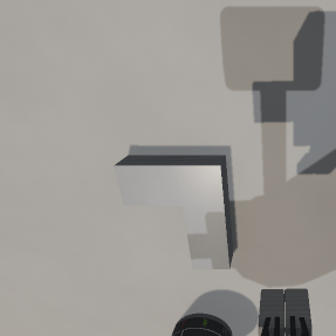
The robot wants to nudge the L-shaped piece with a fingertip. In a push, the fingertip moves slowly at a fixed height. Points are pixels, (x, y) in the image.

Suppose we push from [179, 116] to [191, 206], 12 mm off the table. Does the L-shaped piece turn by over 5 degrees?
No.

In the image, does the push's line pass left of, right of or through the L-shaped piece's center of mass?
Through it

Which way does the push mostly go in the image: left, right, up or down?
down
